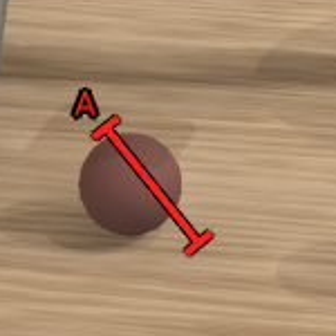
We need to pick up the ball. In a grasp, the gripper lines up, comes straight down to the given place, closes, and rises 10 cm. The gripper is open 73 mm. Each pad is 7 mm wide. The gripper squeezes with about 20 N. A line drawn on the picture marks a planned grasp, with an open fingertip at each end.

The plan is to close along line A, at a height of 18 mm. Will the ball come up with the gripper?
Yes
